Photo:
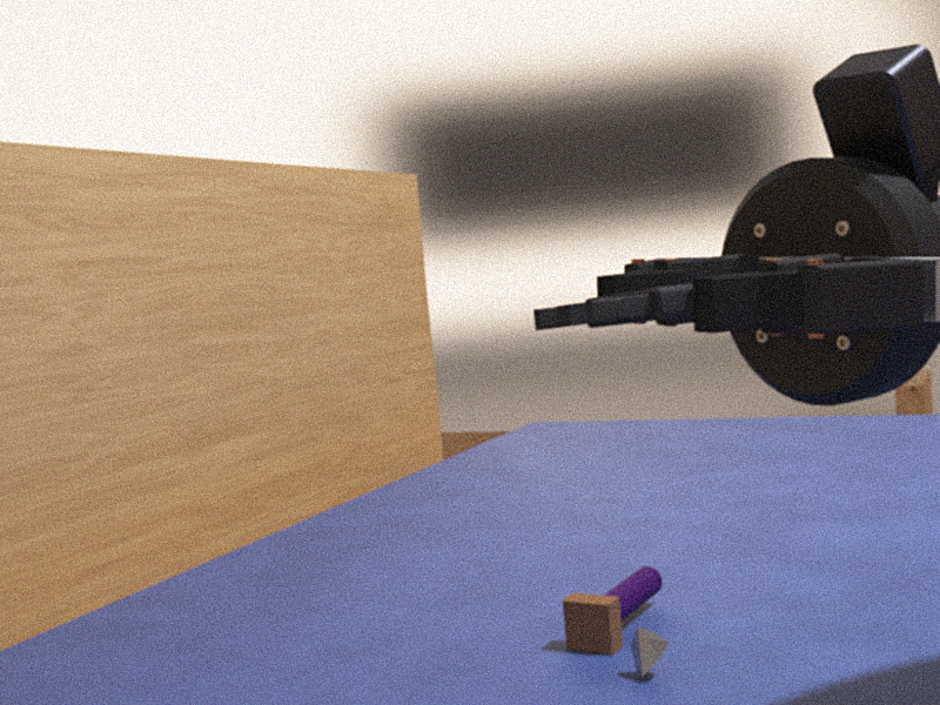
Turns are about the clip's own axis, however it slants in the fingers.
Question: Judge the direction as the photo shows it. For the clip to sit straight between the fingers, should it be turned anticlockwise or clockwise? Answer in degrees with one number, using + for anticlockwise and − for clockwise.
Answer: -7.7
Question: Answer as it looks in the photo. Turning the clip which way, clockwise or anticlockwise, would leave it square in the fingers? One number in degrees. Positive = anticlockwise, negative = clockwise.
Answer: -7.7
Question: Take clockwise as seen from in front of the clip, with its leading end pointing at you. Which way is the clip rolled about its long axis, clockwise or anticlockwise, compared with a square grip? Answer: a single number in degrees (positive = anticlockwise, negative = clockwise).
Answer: 7.7
